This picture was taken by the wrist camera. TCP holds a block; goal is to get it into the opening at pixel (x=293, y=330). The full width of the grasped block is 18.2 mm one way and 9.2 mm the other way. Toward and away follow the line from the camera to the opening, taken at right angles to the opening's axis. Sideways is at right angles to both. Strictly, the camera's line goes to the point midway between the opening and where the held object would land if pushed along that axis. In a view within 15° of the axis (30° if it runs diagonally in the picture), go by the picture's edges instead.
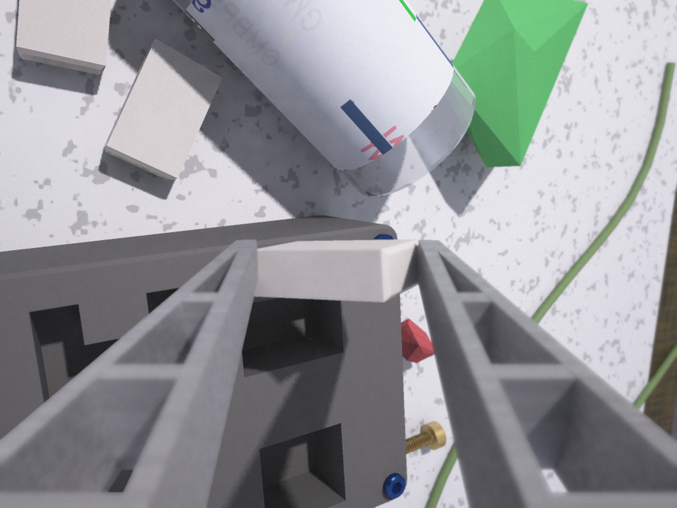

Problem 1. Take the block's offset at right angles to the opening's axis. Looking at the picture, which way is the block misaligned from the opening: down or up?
Up
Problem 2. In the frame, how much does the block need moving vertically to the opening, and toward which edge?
10.1 mm, toward the bottom edge
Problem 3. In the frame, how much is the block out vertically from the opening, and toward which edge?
10.1 mm, toward the top edge
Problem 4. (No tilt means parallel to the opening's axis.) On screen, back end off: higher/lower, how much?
Higher, 21°
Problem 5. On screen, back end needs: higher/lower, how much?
Lower, 21°
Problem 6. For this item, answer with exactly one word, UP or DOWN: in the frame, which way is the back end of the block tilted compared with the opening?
UP
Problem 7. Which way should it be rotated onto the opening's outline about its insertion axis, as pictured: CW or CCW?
CCW
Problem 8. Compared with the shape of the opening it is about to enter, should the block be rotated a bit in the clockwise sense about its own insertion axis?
No
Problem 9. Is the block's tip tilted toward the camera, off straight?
Yes.
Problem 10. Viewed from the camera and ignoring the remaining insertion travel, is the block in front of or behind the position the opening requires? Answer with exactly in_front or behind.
in_front
